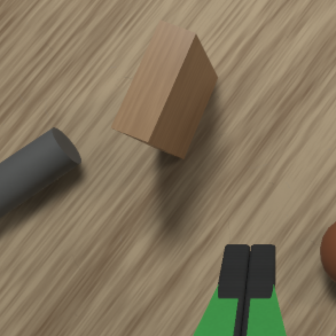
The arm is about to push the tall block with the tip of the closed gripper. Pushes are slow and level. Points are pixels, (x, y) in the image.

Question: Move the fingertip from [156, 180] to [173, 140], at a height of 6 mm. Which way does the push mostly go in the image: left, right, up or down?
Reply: up

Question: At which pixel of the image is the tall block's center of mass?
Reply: [173, 98]

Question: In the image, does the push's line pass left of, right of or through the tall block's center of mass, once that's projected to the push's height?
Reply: Through it

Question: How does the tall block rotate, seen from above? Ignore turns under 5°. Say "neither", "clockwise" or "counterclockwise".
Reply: neither
